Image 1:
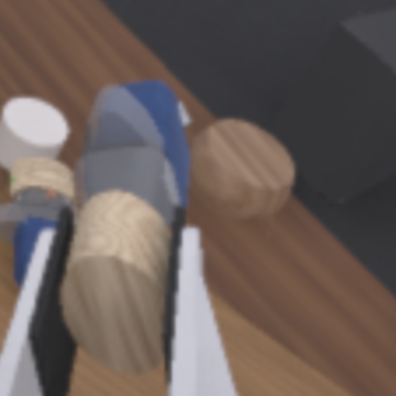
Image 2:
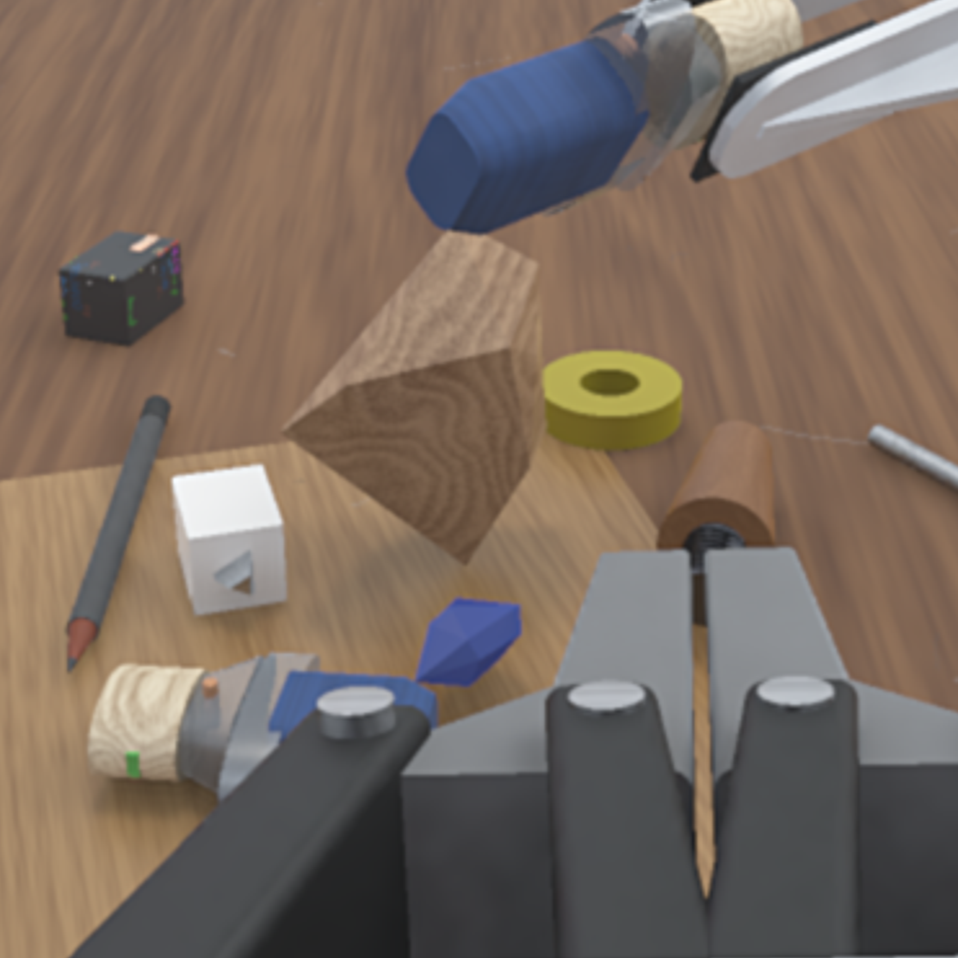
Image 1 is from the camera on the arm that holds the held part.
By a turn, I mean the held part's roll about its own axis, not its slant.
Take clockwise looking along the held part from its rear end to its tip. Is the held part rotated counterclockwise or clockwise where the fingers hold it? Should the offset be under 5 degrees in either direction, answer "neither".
Counterclockwise

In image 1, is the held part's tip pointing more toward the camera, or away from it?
Away

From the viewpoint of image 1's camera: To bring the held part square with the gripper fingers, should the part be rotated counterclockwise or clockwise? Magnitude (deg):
Clockwise, 8 degrees

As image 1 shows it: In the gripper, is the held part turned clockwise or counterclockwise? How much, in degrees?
Counterclockwise, 8 degrees

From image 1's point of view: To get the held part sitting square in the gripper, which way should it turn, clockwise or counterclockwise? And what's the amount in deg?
Clockwise, 8 degrees
